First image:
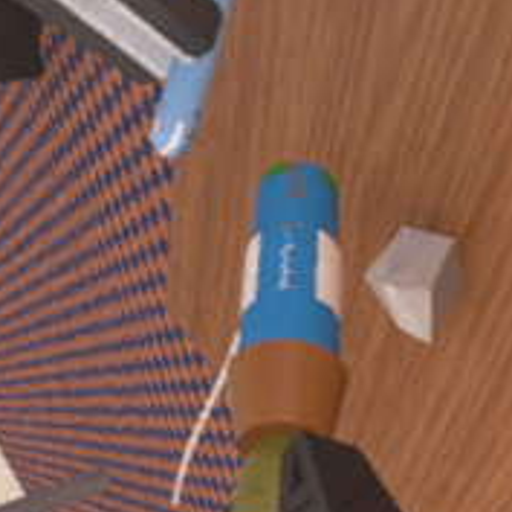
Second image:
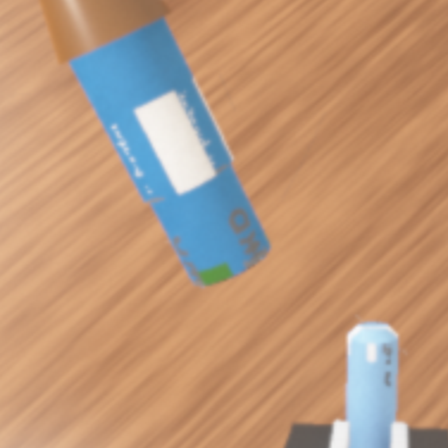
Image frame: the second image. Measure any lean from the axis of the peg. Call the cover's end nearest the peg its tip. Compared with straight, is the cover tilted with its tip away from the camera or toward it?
It's tilted with its tip away from the camera.
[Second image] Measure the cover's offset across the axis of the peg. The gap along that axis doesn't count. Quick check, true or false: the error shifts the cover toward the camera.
False
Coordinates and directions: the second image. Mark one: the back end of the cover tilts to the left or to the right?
left
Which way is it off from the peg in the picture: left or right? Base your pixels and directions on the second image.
Left
